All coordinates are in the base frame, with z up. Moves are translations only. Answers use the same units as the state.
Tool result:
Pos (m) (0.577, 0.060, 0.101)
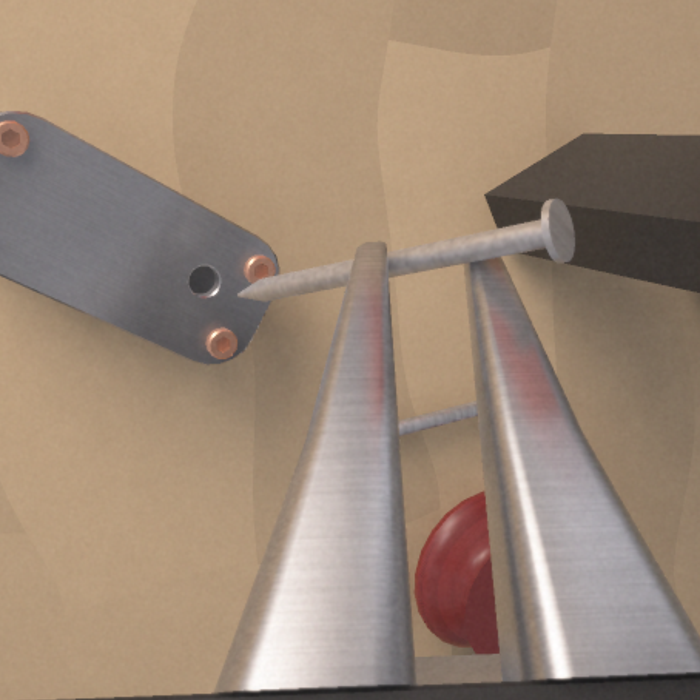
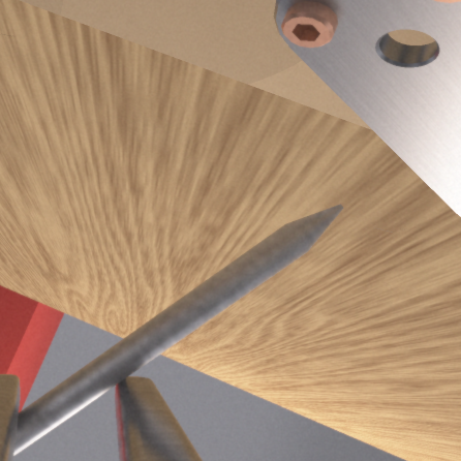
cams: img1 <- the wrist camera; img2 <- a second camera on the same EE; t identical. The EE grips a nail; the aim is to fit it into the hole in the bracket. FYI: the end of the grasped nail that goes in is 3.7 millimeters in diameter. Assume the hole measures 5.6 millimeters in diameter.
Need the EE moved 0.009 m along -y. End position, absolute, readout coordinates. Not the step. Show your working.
Now at (0.577, 0.060, 0.101)
Move by (0.000, -0.009, 0.000)
x: 0.577 + 0.000 = 0.577
y: 0.060 - 0.009 = 0.051
z: 0.101 + 0.000 = 0.101
Answer: (0.577, 0.051, 0.101)
